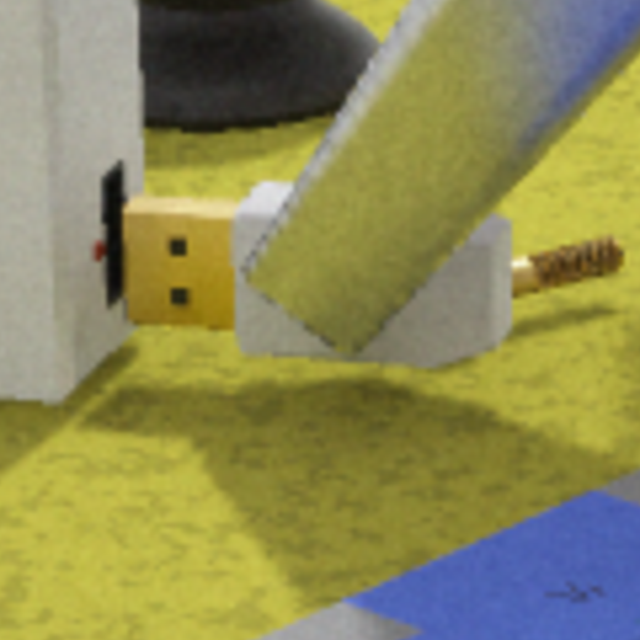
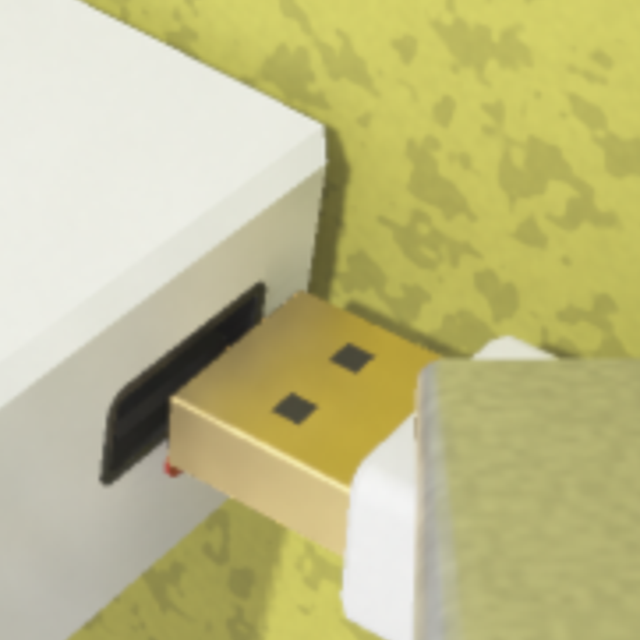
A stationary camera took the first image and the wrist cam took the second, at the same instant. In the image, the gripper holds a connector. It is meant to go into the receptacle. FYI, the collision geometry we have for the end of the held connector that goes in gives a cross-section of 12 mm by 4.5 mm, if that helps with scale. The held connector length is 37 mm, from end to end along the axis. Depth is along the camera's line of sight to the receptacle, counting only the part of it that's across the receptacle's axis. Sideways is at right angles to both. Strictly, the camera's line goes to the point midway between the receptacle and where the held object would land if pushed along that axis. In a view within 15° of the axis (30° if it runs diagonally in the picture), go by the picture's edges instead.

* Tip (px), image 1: (129, 259)
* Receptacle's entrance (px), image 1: (115, 233)
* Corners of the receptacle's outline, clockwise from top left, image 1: (103, 181), (121, 166), (127, 285), (109, 301)
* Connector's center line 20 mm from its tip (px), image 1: (326, 272)
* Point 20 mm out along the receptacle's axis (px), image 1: (308, 250)
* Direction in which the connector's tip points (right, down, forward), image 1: [-0.94, -0.09, 0.32]
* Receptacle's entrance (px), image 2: (185, 381)
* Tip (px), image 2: (233, 372)
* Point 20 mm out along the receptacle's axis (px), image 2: (504, 567)
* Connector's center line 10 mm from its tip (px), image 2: (389, 452)
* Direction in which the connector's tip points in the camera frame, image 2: [-0.81, -0.29, 0.52]
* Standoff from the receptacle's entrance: 1.4 mm
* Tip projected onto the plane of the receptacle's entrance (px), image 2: (212, 360)
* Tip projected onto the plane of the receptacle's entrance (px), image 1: (116, 258)
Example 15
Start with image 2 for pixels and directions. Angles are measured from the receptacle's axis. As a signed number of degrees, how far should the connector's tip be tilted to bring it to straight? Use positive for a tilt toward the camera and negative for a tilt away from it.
+2°
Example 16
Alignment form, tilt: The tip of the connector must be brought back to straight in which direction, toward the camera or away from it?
The tip must be brought back 2° toward the camera.
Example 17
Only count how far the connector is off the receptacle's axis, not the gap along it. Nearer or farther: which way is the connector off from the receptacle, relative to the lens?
Farther
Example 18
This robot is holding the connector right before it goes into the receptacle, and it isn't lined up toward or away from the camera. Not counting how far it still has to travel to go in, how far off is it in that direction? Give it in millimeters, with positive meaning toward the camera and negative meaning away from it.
-1.8 mm
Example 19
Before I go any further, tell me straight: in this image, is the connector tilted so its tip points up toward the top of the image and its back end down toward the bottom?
No
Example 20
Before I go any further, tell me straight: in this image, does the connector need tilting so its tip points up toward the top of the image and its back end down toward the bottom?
Yes
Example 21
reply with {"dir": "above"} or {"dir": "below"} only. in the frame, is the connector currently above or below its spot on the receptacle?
{"dir": "above"}
